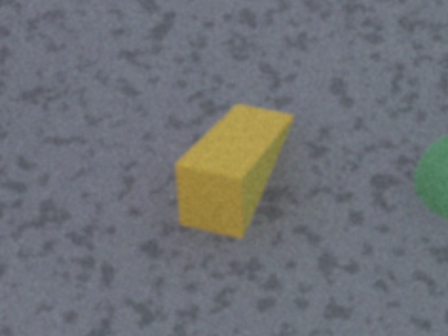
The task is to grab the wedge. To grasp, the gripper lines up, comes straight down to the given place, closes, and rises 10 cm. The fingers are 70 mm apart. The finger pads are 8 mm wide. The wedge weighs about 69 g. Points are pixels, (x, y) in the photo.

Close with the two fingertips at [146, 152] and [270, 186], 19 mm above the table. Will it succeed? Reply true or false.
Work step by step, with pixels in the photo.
Way in: clear.
The fingers overlap it by 16 mm from their tips.
Width at the pads: 34 mm
Once gripped, the pads press on it head-on.
Weight: about 69 g
Center of mass: [231, 167], 11 mm horizontally from the middle of where it's gripped
The pads can hold that.
Answer: true
